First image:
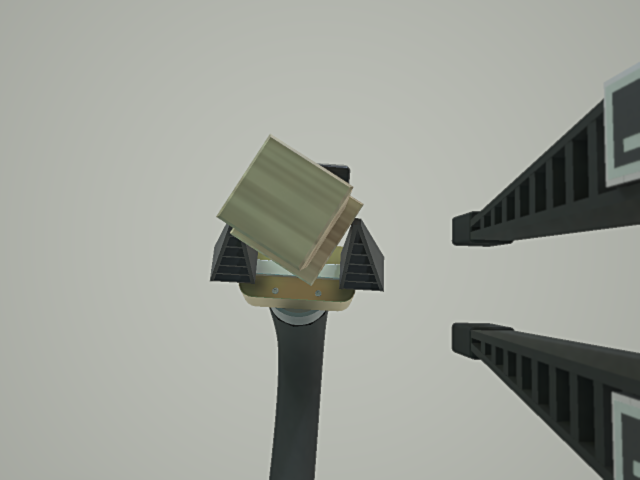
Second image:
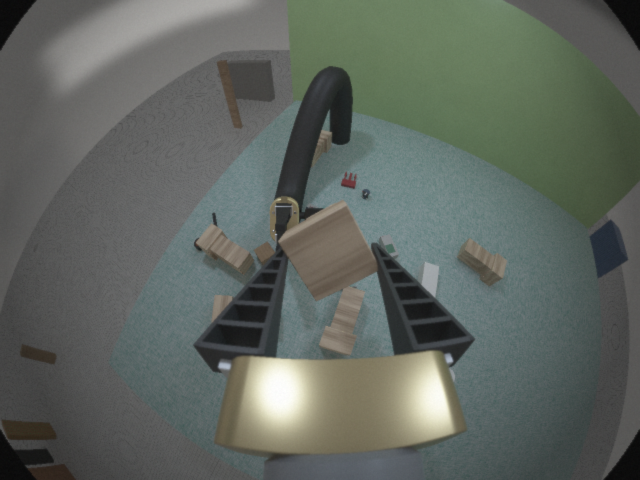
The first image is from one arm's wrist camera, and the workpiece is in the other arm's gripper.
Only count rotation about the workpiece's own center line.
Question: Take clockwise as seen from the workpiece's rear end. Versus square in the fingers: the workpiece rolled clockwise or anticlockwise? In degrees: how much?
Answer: 29.3° anticlockwise
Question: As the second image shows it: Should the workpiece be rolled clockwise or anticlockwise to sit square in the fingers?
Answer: clockwise
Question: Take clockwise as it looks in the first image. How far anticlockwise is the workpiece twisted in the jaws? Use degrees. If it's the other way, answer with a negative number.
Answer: -29.3
